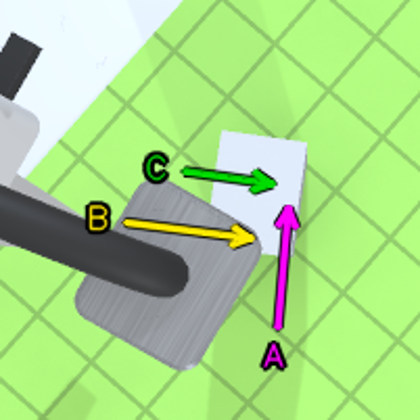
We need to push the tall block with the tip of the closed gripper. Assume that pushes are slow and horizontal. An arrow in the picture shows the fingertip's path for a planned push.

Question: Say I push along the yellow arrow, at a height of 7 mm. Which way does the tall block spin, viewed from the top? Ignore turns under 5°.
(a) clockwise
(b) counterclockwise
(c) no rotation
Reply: b

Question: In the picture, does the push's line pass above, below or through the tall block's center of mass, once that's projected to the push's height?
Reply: Below it

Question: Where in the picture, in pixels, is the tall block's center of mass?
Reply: (260, 199)

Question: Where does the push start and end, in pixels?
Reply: From (126, 222) to (250, 238)
